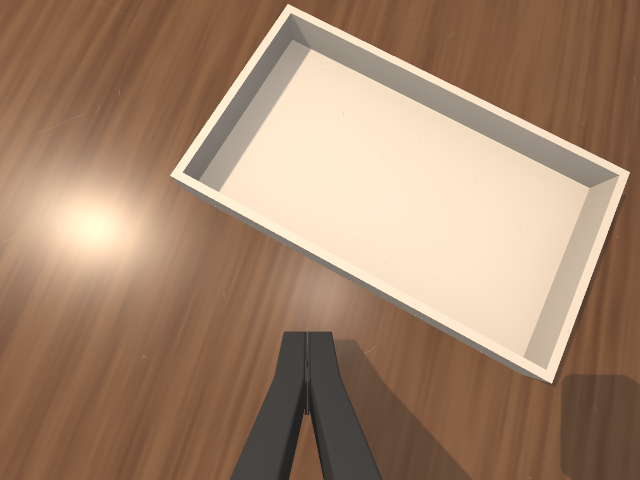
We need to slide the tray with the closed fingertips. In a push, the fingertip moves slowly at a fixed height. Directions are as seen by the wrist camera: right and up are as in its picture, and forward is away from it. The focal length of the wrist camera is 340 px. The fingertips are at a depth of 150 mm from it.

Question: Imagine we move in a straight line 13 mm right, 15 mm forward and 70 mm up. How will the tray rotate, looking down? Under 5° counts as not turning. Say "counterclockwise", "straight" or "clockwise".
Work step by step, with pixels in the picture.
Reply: The push goes from (307, 348) to (335, 195).
In the picture, it goes mostly up.
The center of mass is at (397, 185). Projected to the push's height, it's at (400, 181).
The push's line passes left of the center of mass.
Pushing up, left of the center of mass, turns it clockwise.
Answer: clockwise

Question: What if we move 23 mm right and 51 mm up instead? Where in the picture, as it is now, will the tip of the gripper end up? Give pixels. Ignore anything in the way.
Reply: (359, 233)

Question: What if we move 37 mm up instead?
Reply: (307, 265)

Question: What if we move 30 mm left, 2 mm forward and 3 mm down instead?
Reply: (241, 353)
